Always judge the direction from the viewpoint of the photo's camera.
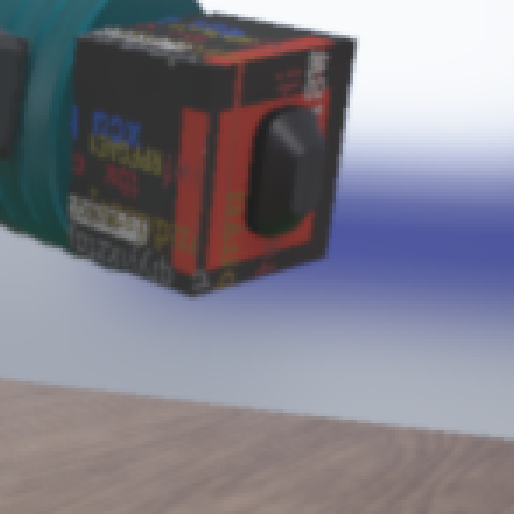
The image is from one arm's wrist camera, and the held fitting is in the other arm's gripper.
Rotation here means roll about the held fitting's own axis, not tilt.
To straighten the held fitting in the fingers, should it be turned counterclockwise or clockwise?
clockwise

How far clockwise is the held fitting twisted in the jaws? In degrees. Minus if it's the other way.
-13
